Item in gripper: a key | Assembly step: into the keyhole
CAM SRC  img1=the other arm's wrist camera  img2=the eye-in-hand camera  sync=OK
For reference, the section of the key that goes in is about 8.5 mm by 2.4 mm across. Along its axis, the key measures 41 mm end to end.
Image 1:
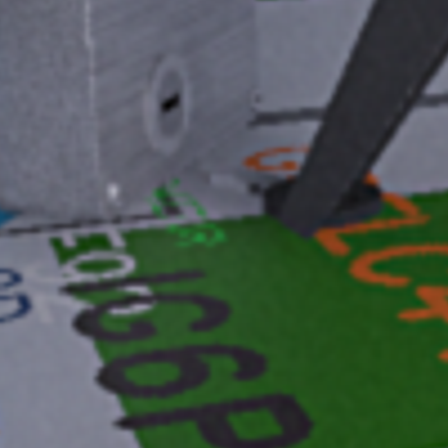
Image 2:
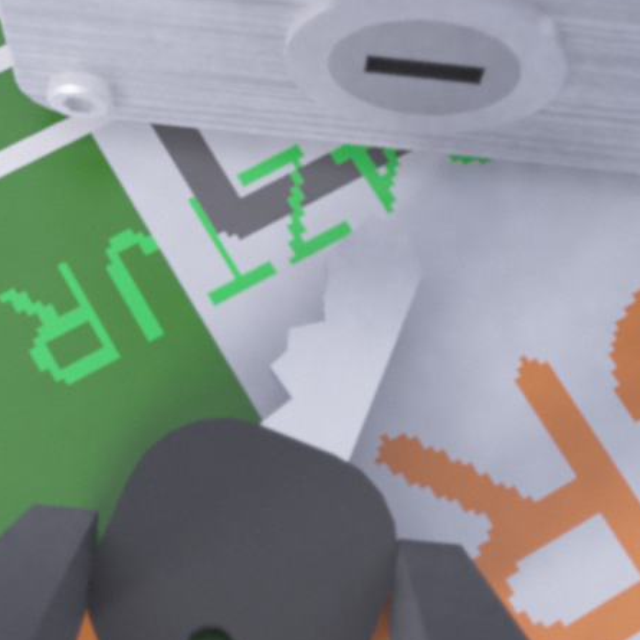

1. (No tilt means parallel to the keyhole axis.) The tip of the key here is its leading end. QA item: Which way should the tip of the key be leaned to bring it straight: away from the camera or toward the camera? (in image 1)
The tip should be leaned 15° toward the camera.
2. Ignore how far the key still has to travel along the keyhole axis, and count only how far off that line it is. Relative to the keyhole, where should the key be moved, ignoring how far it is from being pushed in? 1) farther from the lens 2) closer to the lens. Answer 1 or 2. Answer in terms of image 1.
2
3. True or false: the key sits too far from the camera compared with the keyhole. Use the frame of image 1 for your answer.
True
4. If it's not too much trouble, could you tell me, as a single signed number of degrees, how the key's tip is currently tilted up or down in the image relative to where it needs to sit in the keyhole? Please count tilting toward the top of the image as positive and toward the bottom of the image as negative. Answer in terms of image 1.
+8°
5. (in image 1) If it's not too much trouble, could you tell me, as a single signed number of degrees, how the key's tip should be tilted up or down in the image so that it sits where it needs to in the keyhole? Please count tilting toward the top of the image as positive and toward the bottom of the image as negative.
-8°
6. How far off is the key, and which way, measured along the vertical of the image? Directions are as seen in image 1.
14 mm toward the bottom
